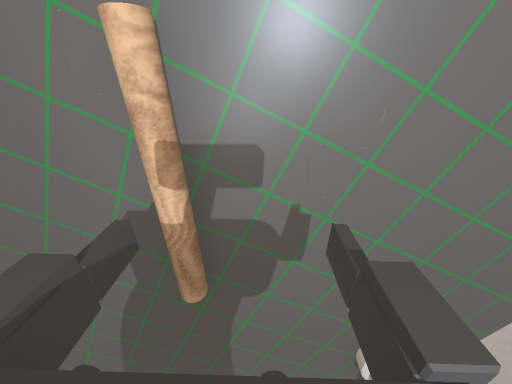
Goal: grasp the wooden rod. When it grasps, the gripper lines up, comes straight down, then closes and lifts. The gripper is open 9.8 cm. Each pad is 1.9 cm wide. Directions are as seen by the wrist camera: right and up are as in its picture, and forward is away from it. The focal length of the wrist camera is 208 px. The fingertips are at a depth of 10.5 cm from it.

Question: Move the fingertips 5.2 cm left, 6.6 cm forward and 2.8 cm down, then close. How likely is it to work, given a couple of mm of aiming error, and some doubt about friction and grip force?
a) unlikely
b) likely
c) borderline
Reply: a

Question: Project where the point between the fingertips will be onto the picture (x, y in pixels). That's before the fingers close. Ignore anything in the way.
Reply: (177, 254)

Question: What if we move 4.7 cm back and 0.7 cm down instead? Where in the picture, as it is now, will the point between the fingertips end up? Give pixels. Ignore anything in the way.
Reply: (211, 296)
